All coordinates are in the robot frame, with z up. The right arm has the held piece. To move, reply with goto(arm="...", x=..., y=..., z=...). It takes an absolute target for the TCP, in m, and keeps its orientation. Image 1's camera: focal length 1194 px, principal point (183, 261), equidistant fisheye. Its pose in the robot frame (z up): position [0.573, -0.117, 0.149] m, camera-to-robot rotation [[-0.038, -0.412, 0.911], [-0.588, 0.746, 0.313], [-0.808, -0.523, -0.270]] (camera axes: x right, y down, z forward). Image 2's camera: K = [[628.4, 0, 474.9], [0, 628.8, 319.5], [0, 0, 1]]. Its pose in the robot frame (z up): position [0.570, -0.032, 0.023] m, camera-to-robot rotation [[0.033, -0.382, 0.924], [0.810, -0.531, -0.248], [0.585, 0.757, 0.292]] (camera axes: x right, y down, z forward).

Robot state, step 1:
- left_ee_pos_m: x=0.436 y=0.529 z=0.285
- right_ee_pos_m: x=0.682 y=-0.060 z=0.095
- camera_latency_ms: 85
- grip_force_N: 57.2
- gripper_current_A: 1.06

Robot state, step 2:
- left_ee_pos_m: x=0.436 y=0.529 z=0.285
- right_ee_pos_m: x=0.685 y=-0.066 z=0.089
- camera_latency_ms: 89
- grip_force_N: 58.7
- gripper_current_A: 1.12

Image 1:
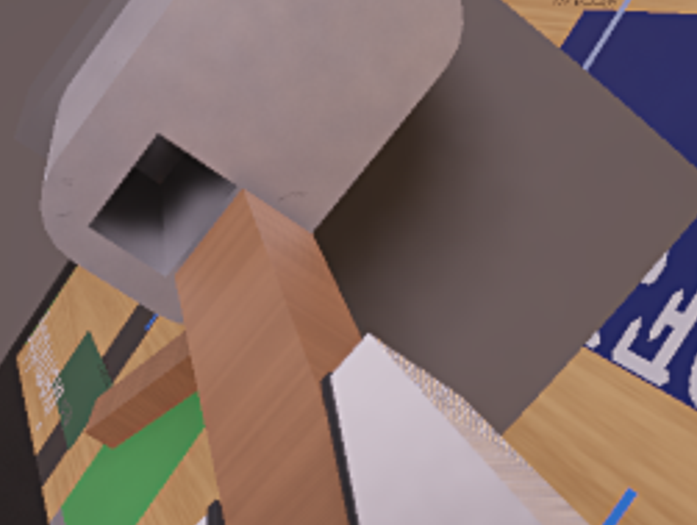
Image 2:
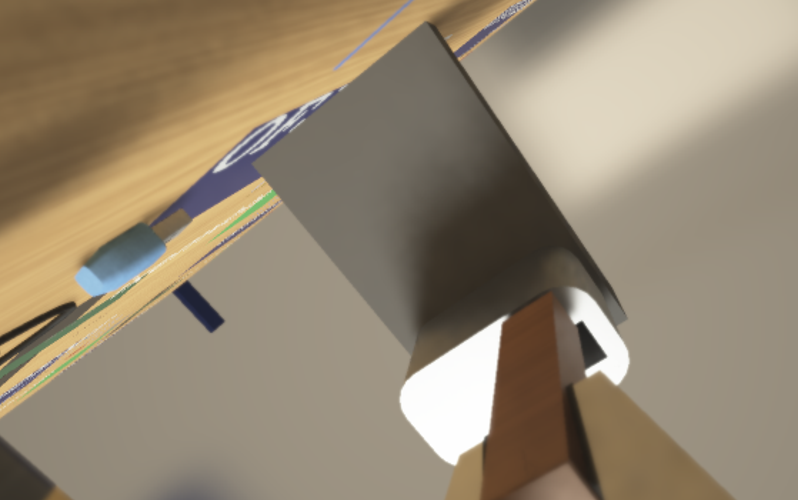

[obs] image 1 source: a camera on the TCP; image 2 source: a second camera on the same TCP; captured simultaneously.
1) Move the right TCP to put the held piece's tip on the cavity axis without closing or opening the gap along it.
goto(arm="right", x=0.685, y=-0.064, z=0.104)
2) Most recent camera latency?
89 ms
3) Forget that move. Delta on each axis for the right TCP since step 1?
x=0.003 y=-0.006 z=-0.006
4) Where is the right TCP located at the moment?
x=0.685 y=-0.066 z=0.089
